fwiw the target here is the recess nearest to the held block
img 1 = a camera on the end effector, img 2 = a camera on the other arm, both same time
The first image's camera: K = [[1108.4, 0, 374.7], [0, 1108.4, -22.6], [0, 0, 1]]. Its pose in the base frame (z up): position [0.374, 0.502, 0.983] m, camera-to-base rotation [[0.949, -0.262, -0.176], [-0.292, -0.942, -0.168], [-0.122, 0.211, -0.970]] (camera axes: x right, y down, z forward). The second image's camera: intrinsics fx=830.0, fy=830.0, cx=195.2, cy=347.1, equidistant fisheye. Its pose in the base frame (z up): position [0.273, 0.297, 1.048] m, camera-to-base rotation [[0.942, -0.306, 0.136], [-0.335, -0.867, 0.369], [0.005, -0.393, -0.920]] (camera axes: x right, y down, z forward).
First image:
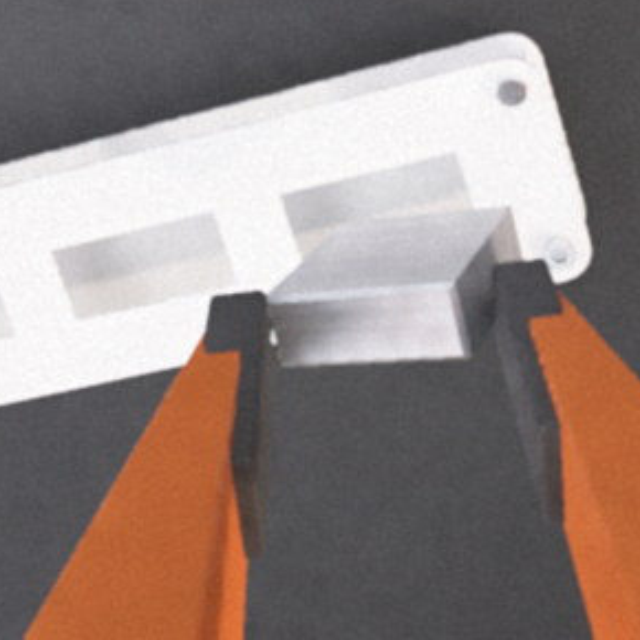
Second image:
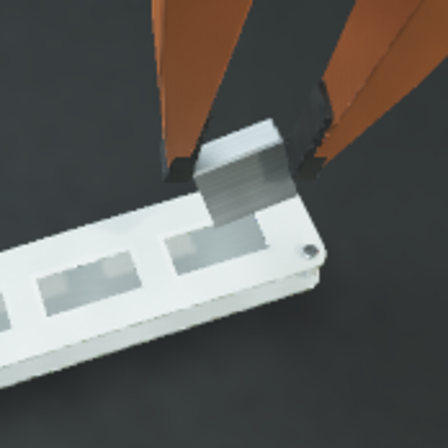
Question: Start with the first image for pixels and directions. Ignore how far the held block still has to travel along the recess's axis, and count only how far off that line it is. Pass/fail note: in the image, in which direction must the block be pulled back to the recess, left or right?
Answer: Left

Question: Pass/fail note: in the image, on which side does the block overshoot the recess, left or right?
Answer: Right

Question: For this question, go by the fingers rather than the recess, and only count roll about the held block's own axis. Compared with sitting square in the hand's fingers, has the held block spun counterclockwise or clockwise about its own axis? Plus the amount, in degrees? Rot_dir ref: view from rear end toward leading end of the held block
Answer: 8 degrees counterclockwise

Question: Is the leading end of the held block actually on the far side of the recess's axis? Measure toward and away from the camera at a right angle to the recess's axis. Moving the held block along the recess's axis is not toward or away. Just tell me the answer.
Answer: no

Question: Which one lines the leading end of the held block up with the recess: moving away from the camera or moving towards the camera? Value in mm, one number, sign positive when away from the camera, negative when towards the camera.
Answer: +6.2

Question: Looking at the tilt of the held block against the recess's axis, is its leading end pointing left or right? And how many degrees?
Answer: 15 degrees right

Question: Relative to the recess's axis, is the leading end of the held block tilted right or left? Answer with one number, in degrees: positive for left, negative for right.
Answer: -15

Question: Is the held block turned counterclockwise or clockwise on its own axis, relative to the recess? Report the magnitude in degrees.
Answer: 3 degrees clockwise
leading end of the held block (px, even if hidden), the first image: x=434, y=242
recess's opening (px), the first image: x=377, y=213
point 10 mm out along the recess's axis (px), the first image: x=370, y=238
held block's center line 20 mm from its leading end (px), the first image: x=389, y=296
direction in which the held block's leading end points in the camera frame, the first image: [0.37, -0.16, 0.92]
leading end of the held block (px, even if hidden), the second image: x=252, y=201
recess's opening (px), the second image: x=216, y=242
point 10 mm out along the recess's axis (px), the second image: x=217, y=227
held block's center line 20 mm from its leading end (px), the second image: x=239, y=165
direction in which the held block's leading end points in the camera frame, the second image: [0.25, 0.41, 0.88]
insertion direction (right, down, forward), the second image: [0.00, 0.39, 0.92]
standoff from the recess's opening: 18.6 mm
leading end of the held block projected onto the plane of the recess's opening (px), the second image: x=248, y=231
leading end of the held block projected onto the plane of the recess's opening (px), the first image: x=441, y=195

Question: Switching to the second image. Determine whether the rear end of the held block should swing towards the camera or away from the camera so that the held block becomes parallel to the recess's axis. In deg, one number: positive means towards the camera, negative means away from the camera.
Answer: 0

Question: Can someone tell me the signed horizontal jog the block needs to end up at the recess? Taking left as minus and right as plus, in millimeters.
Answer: -10.7 mm

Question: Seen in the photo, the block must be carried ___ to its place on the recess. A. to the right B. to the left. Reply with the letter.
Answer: B
